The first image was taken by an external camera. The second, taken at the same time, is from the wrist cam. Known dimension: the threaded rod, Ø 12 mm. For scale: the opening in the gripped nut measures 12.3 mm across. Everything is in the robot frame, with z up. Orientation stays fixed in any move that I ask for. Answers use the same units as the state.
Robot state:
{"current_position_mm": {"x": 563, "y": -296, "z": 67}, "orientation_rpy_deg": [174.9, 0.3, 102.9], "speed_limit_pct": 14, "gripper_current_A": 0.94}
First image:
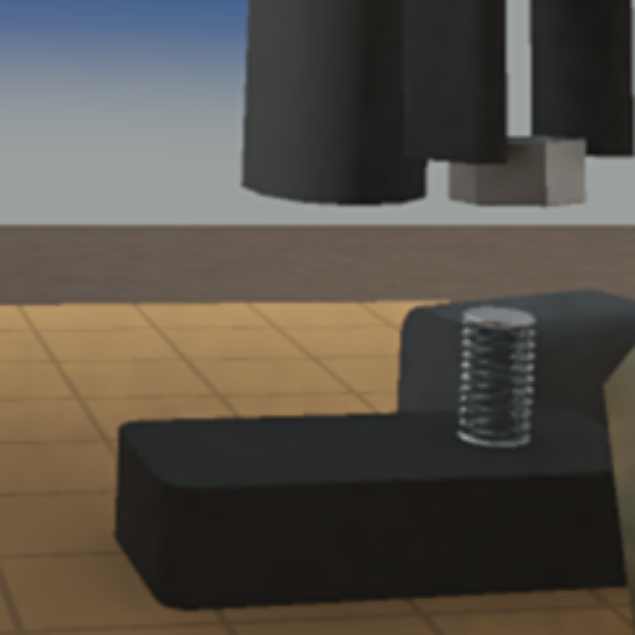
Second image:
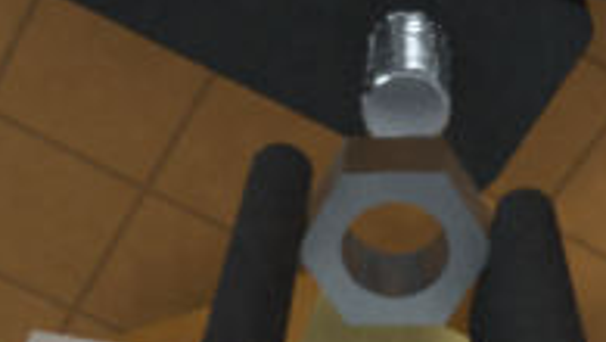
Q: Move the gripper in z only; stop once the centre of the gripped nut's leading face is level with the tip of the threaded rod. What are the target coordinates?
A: {"x": 563, "y": -296, "z": 48}
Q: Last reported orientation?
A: [174.9, 0.3, 102.9]
